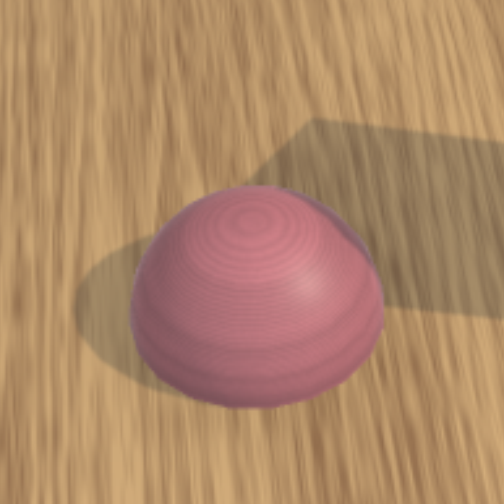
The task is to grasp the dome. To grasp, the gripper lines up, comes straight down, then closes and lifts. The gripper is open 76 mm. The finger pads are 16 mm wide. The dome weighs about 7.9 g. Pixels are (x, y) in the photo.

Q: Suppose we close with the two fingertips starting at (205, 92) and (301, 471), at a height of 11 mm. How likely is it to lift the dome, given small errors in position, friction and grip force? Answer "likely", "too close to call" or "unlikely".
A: too close to call
